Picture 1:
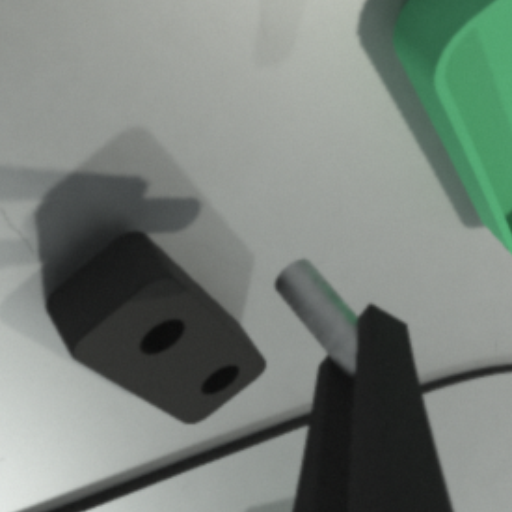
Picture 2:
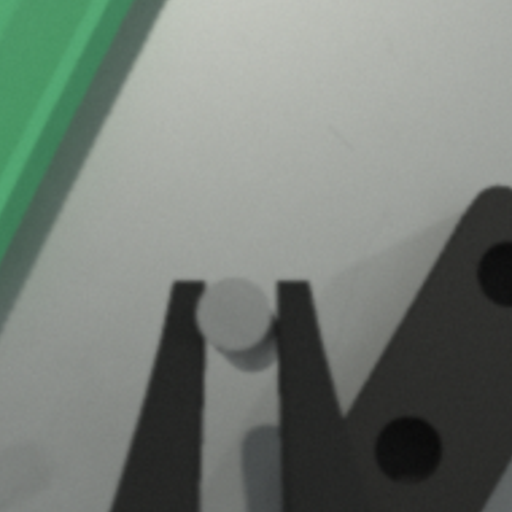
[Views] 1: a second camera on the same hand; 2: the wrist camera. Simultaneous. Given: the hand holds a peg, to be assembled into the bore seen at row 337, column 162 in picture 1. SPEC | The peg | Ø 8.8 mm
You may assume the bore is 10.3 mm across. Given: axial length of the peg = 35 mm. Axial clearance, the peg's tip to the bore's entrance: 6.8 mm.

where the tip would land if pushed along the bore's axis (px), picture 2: (252,347)
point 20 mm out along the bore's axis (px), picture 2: (424,447)

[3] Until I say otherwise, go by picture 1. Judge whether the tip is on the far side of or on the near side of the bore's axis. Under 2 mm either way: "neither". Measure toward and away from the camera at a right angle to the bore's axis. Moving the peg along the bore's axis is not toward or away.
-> neither

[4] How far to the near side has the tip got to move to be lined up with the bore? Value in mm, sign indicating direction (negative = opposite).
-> -1
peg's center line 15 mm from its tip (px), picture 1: (337,328)
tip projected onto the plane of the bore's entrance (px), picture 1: (275,252)
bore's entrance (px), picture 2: (408,450)
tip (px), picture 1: (293,276)
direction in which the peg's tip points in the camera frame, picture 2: [0.09, 0.12, 0.99]
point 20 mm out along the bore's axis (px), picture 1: (211,413)
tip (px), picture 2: (252,342)
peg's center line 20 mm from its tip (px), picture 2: (242,327)

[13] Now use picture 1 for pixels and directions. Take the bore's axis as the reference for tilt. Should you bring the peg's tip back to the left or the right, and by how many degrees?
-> The right, 2°

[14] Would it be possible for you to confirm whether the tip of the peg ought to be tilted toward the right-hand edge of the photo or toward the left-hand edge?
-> It ought to be tilted toward the right-hand edge.

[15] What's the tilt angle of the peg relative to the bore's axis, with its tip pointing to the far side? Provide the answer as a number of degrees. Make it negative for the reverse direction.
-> +2
